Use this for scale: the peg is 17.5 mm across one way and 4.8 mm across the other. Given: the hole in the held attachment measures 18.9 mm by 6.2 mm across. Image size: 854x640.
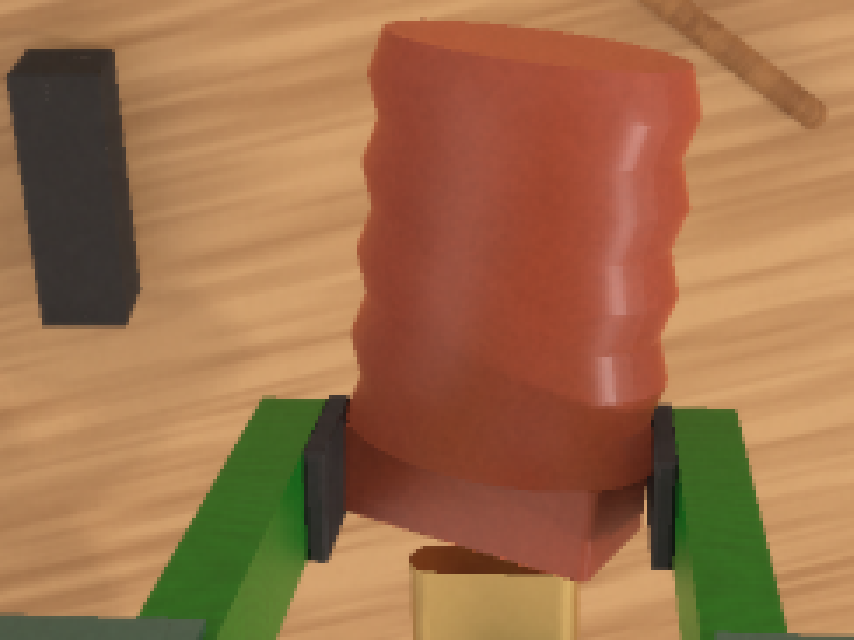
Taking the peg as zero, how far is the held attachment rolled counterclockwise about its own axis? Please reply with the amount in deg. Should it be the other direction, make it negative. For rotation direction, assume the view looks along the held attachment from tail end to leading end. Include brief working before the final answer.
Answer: Across its leading end, its midline runs from [375, 484] to [616, 556]
Matched to the peg, that would run from [356, 506] to [626, 532]
So it's rolled about 24° clockwise
Answer: -24
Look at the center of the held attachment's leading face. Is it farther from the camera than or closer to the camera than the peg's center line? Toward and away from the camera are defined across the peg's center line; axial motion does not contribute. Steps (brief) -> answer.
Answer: Leading end at [491, 519], peg at [495, 560]
Gap along the axis ≈ 3.8 mm
Pushed straight on, it lands at [492, 550]
Its miss has a component of 10.0 px farther from the camera
Scale that way ≈ 5.7 px/mm
Offset = 10.0 / 5.7 = 1.8 mm
Answer: Farther
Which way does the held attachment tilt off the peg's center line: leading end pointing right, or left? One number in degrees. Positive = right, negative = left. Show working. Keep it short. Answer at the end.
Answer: Leading end at [491, 519]
30 mm back along its center line: [518, 238]
If it were straight, that would be at [489, 252]
The difference has a component of 29.5 px right
At about 10.52 px/mm, that's 29.5 / 10.52 = 2.8 mm
Its tail end leans asin(2.8 / 30) = 5° that way, so its leading end points left
Answer: -5
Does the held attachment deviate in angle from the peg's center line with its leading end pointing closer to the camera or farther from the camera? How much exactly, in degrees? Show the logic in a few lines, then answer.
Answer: Leading end at [491, 519]
30 mm back along its center line: [518, 238]
If it were straight, that would be at [489, 252]
The difference has a component of 18.9 px farther from the camera
At about 4.26 px/mm, that's 18.9 / 4.26 = 4.4 mm
Its tail end leans asin(4.4 / 30) = 8° that way, so its leading end points closer to the camera
Answer: 8° closer
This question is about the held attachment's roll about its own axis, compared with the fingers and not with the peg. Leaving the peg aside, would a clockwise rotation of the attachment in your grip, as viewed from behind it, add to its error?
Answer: Yes
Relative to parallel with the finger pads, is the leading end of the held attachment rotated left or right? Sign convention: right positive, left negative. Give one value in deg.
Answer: -5
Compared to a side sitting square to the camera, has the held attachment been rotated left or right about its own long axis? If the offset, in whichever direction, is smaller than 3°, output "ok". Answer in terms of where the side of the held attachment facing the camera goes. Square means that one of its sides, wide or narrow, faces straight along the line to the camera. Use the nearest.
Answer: Left
